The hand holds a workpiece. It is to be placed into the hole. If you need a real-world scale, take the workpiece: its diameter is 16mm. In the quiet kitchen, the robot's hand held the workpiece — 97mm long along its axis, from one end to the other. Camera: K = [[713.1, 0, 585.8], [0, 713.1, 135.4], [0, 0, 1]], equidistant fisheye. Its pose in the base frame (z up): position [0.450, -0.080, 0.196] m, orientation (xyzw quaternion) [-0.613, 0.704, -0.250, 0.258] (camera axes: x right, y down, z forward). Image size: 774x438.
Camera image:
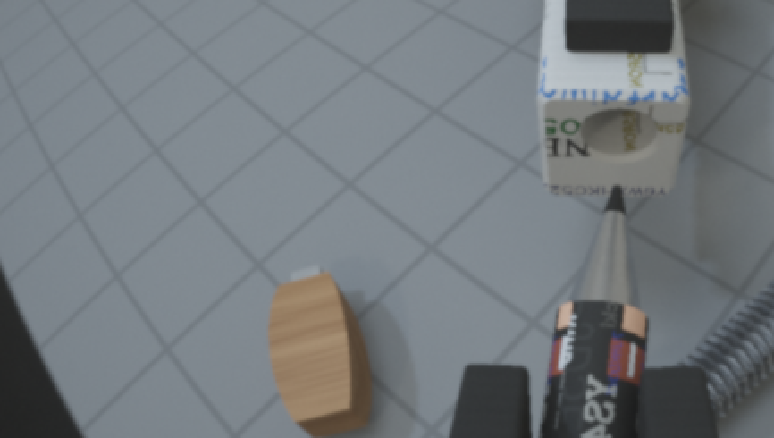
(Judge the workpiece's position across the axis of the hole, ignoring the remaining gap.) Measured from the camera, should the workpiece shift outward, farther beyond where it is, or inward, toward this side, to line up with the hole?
Outward
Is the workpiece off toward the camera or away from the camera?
toward the camera
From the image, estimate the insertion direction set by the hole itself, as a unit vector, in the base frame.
[0.99, -0.13, 0.07]
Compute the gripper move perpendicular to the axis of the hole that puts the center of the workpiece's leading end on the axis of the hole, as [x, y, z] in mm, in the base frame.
[0.9, -0.4, -12.2]
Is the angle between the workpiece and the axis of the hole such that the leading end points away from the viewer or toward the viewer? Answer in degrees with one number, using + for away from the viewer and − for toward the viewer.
-1.2
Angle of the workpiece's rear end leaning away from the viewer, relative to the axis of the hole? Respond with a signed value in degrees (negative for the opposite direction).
1.2
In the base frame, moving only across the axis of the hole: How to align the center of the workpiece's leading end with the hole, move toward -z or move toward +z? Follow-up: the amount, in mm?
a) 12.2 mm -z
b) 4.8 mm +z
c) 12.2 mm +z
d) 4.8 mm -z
a
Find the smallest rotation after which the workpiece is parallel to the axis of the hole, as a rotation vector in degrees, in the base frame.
[0, 1, 6]
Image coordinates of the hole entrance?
(618, 137)
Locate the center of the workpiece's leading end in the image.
(617, 187)
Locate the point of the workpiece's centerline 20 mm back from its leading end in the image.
(606, 282)
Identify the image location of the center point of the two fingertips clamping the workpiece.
(584, 418)
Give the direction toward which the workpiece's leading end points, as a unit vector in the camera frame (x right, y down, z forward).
[0.12, -0.80, 0.59]
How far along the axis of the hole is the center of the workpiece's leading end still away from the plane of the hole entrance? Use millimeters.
21.4 mm
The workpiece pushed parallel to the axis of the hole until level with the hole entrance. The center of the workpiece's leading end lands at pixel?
(615, 101)
